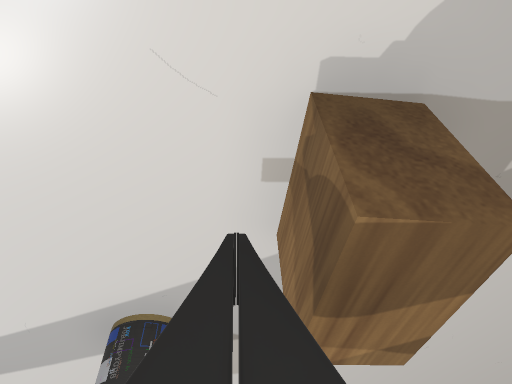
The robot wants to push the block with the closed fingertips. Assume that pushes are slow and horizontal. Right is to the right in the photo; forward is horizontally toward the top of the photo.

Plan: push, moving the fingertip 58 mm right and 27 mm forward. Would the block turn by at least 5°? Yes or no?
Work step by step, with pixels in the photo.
The push goes from (236, 237) to (404, 179).
In the photo, it goes mostly right.
The center of mass is at (358, 232). Projected to the push's height, it's at (367, 257).
The push's line passes above the center of mass.
Pushing right, above the center of mass, turns it clockwise.
Answer: Yes

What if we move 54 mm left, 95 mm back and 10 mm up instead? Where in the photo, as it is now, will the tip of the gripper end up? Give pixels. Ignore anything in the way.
(144, 369)

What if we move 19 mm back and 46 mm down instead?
(238, 195)

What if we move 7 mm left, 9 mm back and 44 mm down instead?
(222, 183)

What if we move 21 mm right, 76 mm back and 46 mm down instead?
(274, 261)

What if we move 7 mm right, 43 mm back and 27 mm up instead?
(255, 356)

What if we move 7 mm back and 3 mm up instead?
(237, 255)
